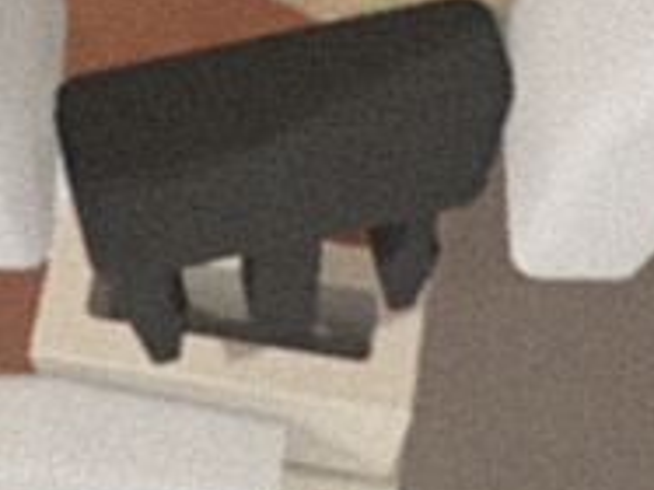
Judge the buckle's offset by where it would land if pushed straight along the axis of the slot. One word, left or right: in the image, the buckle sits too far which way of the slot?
right
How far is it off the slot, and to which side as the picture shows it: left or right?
4.5 mm to the right
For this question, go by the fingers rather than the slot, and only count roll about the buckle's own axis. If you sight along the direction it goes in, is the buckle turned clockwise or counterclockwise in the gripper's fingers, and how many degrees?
Counterclockwise, 14 degrees
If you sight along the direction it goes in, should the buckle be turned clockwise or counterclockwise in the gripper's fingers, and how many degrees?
Clockwise, 14 degrees
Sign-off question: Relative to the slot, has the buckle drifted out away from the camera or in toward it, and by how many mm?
In toward the camera, 2.7 mm
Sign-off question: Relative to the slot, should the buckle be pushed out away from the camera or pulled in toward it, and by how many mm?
Out away from the camera, 2.7 mm
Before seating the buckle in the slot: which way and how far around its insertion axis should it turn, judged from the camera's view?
clockwise 23°
